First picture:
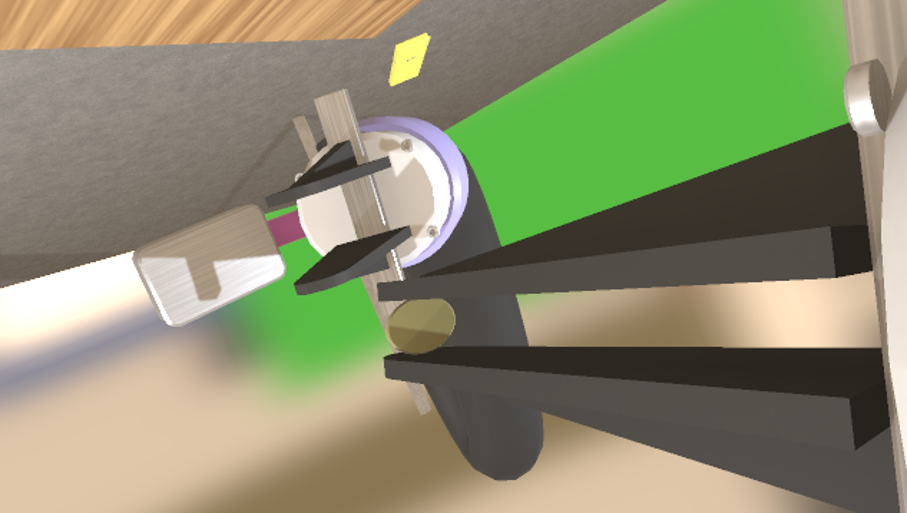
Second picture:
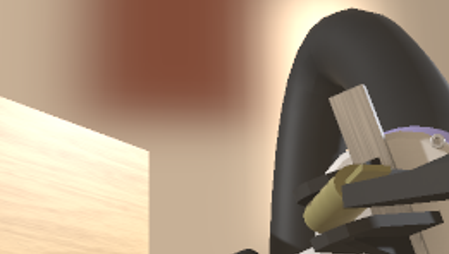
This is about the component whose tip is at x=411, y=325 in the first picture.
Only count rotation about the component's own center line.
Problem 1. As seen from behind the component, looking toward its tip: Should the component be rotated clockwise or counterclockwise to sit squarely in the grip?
clockwise
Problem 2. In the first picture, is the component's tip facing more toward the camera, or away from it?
away
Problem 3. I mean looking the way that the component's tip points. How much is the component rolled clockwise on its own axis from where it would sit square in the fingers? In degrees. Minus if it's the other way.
-18
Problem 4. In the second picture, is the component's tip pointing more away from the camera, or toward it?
toward
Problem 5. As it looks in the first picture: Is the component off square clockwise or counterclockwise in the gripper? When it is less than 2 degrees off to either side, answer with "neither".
counterclockwise
